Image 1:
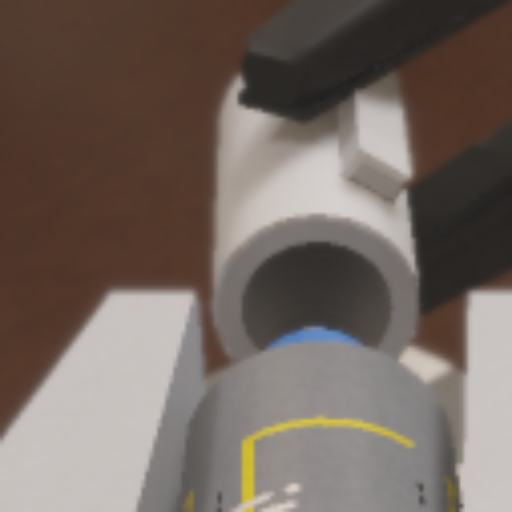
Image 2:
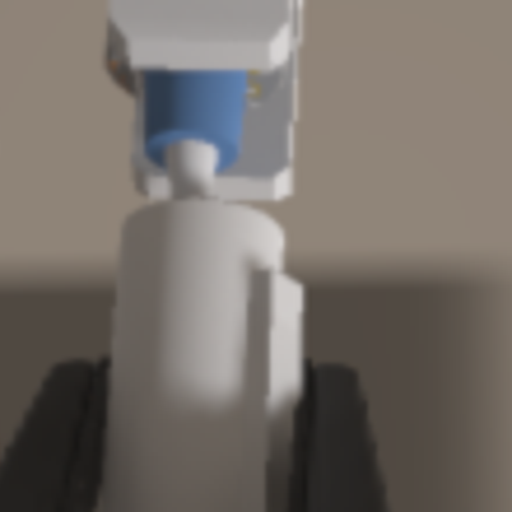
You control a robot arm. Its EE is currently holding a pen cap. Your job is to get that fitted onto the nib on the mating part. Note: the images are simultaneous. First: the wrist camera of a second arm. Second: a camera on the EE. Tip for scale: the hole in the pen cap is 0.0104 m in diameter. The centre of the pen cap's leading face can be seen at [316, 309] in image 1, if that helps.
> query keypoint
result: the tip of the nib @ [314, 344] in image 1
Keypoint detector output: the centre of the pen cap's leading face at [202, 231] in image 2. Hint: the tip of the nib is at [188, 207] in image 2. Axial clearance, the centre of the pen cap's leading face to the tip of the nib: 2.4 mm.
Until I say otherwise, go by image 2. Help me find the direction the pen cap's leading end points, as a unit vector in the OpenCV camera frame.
[0.01, -0.91, 0.41]
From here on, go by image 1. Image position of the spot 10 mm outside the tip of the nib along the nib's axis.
[311, 276]
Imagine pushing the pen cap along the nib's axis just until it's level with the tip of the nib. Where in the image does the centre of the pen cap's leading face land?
[317, 326]
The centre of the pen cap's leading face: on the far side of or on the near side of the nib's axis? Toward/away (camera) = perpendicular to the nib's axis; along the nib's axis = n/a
near side
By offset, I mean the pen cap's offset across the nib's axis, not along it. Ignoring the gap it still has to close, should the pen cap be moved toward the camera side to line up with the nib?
No
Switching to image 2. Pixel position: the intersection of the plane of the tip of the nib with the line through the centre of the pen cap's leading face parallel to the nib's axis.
[203, 206]
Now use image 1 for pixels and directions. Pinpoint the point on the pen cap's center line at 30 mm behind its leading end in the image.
[308, 132]
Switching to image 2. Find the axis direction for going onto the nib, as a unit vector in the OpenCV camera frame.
[0.01, -0.91, 0.41]
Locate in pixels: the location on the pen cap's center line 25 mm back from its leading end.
[187, 504]
